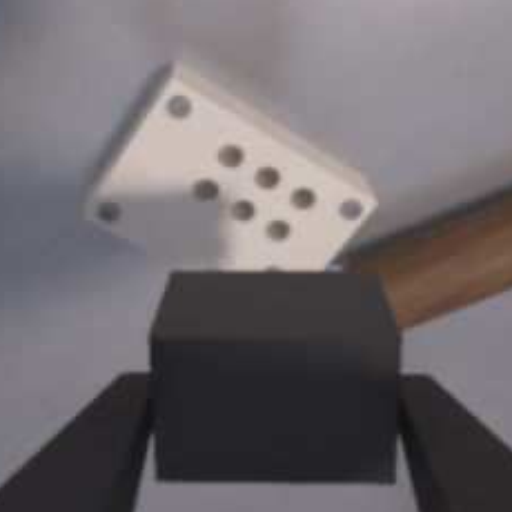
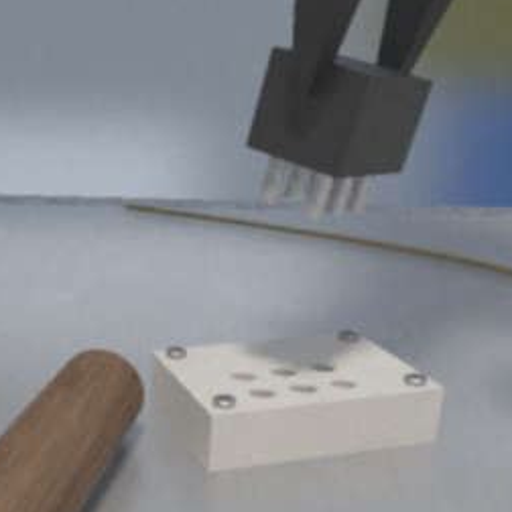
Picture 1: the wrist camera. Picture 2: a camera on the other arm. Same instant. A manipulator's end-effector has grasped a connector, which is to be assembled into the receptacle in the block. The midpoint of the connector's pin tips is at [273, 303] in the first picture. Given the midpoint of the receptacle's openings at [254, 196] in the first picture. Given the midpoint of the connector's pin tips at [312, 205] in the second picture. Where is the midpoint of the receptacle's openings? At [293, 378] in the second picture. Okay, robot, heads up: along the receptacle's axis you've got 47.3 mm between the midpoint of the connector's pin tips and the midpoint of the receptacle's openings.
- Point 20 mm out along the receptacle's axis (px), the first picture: [260, 235]
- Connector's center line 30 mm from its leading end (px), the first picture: [274, 396]
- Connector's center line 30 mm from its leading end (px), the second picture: [350, 81]
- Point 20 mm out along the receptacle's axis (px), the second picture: [300, 308]
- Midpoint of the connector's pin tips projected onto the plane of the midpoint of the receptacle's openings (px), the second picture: [295, 380]
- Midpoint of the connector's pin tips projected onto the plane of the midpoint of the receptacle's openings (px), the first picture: [256, 193]

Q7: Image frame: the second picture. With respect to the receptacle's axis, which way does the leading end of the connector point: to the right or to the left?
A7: Left

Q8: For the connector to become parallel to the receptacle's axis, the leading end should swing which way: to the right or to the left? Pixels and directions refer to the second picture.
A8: Right

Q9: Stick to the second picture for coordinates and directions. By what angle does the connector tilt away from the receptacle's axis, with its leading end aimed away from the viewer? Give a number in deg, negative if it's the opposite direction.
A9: 0.2

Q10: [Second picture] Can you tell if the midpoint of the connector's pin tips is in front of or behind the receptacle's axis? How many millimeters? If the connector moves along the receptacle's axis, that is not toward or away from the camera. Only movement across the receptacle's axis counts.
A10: In front, 0.9 mm

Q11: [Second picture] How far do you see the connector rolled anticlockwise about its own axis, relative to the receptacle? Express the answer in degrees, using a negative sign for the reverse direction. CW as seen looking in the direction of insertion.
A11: 34.6

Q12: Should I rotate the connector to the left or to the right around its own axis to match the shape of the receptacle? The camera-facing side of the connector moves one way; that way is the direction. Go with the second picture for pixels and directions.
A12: Left

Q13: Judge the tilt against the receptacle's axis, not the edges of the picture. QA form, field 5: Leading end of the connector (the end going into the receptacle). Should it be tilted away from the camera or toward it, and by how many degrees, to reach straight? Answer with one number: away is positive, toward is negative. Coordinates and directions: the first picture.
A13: -11.1°

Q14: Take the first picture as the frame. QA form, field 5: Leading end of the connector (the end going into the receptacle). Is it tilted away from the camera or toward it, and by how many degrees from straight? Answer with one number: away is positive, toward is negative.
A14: 11.1°

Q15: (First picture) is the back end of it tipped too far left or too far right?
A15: left
